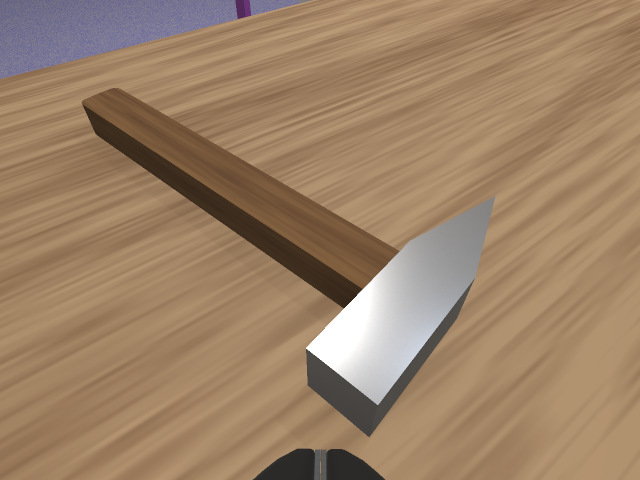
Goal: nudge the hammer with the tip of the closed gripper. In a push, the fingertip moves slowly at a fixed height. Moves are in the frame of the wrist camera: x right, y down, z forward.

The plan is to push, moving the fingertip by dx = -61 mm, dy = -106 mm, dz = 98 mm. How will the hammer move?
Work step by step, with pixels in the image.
The push goes from (320, 464) to (206, 165).
In the image, it goes mostly up.
The center of mass is at (380, 289). Projected to the push's height, it's at (379, 294).
The push's line passes left of the center of mass.
Pushing up, left of the center of mass, turns it clockwise.
Answer: It slides, and turns clockwise by about 20° (seen from above).
